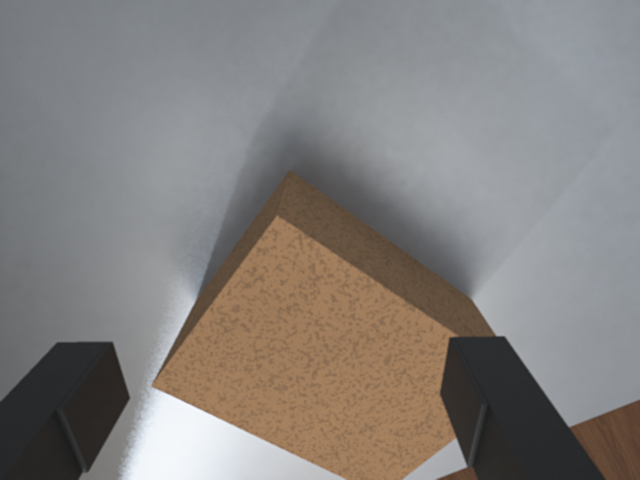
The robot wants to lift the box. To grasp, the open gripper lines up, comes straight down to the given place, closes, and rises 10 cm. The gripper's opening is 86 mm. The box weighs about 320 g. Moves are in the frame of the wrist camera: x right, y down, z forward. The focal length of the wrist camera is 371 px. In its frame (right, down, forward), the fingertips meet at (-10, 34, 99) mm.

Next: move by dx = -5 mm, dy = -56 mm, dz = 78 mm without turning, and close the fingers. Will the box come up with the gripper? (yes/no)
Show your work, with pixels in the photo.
Open fingertips: (199, 196) and (379, 193)
Their height above the table: 43 mm
Way in: clear.
The fingers overlap it by 31 mm from their tips.
They meet a corner or a slope.
That's too steep for friction to hold.
Answer: no
